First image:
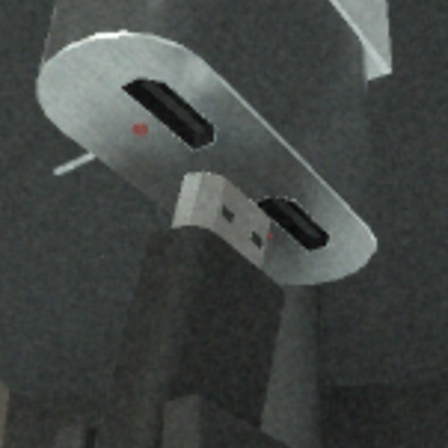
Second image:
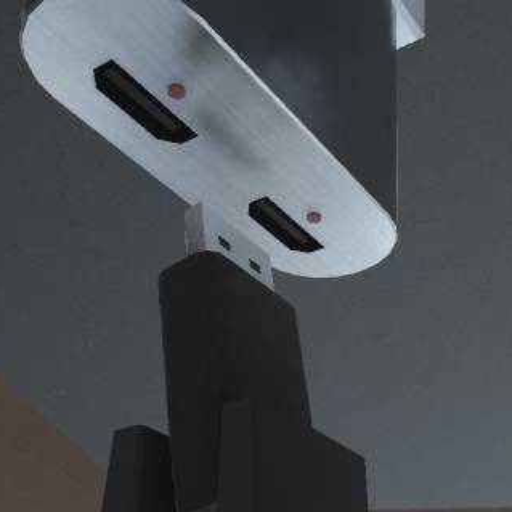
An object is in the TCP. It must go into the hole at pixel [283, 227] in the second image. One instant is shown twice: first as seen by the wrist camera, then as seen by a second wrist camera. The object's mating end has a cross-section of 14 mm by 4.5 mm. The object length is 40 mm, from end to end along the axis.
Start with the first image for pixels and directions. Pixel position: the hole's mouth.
(174, 112)
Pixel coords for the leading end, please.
(234, 200)
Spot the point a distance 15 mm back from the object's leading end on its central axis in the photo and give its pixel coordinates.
(209, 310)
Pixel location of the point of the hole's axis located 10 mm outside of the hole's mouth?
(167, 178)
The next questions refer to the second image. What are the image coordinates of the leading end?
(222, 235)
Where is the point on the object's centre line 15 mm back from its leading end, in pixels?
(234, 335)
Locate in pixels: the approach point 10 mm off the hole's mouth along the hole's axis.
(280, 291)
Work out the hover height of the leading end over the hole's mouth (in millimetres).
7.0
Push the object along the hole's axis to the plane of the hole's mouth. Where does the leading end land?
(226, 189)
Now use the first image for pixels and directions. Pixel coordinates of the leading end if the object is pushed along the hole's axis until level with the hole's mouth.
(236, 155)
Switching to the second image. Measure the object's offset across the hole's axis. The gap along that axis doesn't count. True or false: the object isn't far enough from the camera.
True
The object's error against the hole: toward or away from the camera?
Toward
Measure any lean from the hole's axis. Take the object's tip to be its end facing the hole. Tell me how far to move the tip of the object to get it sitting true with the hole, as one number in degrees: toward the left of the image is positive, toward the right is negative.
-8.5°
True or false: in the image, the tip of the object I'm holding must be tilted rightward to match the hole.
True
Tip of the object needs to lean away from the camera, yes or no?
No
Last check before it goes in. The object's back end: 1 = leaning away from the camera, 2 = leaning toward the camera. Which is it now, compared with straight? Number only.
2
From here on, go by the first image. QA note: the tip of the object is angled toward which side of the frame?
Right
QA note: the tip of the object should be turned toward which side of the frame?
Left
